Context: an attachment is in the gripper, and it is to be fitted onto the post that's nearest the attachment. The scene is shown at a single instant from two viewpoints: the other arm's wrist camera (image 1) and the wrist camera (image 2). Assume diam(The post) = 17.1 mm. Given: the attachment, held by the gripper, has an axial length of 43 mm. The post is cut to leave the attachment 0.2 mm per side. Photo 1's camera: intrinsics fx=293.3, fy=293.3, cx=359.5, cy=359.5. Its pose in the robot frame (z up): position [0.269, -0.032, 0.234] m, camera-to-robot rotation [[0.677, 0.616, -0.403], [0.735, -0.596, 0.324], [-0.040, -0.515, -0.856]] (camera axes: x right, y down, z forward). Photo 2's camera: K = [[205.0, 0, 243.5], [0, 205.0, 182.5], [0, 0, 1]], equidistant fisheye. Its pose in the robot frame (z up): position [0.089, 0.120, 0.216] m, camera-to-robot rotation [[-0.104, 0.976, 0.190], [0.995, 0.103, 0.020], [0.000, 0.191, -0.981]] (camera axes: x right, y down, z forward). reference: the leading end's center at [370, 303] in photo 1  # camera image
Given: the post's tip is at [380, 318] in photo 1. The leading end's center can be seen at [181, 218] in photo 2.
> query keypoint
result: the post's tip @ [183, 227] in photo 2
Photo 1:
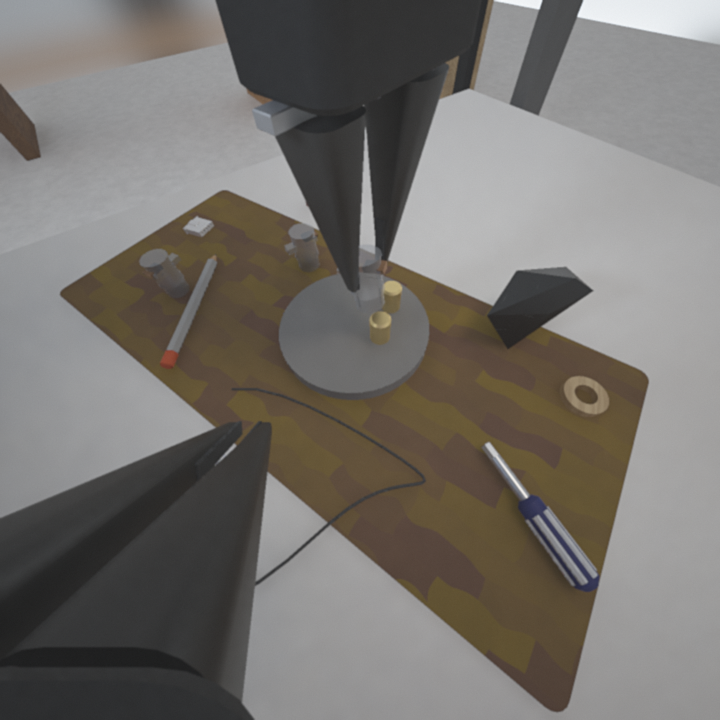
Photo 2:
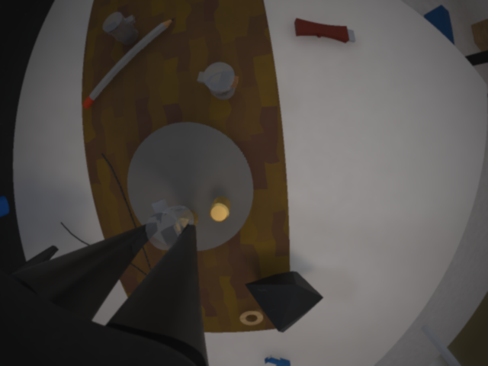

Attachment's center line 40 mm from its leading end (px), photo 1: [363, 258]
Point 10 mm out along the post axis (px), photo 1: [380, 309]
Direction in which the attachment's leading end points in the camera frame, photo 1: [0.15, 0.60, 0.78]
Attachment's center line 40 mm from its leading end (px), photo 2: [164, 230]
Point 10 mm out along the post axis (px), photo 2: [180, 232]
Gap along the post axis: 7.6 mm
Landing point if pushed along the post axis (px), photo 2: [183, 215]
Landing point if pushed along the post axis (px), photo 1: [370, 310]
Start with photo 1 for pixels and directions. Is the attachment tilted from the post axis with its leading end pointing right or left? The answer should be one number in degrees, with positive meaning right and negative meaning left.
6
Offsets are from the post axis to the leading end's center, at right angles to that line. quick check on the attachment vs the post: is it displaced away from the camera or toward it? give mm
away from the camera, 8.5 mm
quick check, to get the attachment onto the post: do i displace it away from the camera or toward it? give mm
toward the camera, 8.5 mm
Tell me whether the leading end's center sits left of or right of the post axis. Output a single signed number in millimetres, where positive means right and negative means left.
-8.1
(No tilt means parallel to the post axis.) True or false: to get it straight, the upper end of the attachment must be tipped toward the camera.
True
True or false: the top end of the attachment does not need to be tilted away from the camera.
True
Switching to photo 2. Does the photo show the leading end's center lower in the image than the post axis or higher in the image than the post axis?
Higher
